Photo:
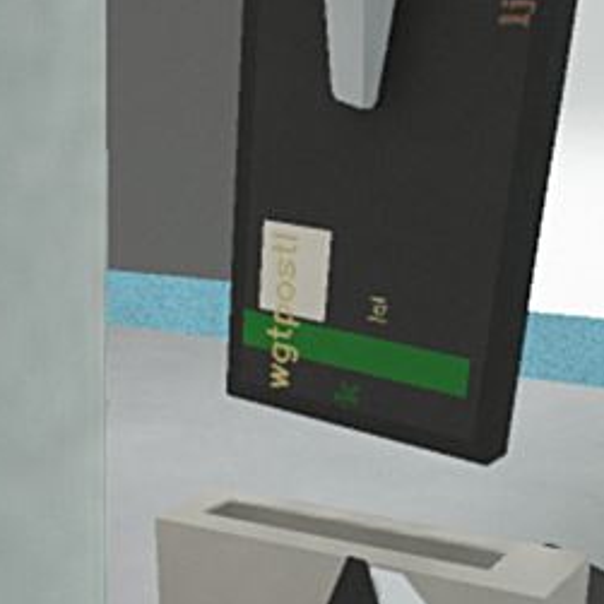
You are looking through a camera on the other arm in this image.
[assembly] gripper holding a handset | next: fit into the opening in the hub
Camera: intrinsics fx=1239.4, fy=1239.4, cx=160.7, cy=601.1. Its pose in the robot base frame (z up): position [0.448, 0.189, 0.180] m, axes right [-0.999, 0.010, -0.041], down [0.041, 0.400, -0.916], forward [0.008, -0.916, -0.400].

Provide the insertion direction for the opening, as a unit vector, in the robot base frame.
[0.00, 0.00, -1.00]
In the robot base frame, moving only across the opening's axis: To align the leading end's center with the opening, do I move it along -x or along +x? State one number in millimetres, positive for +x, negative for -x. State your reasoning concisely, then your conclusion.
Move right ≈ -1.8 mm, along [-0.99, 0.16, 0.00]
Move farther from the camera ≈ -6.3 mm, along [-0.16, -0.99, 0.00]
x: -1.8 × -0.99 + -6.3 × -0.16 = 2.8 mm
So: 2.8
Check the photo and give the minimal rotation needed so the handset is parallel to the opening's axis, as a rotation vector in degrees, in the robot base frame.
[4, 3, 0]
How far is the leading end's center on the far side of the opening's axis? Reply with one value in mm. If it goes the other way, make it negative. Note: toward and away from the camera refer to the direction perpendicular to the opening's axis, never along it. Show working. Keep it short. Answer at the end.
Leading end at (357, 424), opening at (347, 530)
Gap along the axis ≈ 24.1 mm
Pushed straight in, it lands at (355, 521)
Its miss has a component of 9.1 px farther from the camera
Scale that way ≈ 1.44 px/mm
Offset = 9.1 / 1.44 = 6.3 mm
So: 6.3
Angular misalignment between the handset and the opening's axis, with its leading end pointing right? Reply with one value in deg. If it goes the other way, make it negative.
-4
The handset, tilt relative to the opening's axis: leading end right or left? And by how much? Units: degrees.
Left, 4 degrees
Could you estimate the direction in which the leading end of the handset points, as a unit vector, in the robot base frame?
[0.06, -0.08, -1.00]
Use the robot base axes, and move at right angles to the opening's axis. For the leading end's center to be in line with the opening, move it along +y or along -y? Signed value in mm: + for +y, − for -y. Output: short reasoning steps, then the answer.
Move right ≈ -1.8 mm, along [-0.99, 0.16, 0.00]
Move farther from the camera ≈ -6.3 mm, along [-0.16, -0.99, 0.00]
y: -1.8 × 0.16 + -6.3 × -0.99 = 5.9 mm
So: 5.9
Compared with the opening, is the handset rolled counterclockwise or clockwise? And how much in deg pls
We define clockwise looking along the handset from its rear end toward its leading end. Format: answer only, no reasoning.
Clockwise, 4 degrees
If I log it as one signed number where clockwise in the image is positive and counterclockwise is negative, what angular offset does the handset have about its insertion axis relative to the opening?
4°
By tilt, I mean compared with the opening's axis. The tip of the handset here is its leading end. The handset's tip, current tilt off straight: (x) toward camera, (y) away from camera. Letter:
y
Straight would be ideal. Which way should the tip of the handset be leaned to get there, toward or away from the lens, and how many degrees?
Toward the lens, 4°
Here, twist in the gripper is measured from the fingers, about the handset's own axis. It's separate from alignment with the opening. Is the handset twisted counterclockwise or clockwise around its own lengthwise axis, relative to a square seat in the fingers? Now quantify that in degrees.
Counterclockwise, 21 degrees
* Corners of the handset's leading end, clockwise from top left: (229, 396), (247, 388), (502, 457), (486, 466)
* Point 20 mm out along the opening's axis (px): (349, 449)
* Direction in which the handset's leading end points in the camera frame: [-0.02, 0.88, 0.47]
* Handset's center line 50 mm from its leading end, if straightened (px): (363, 202)
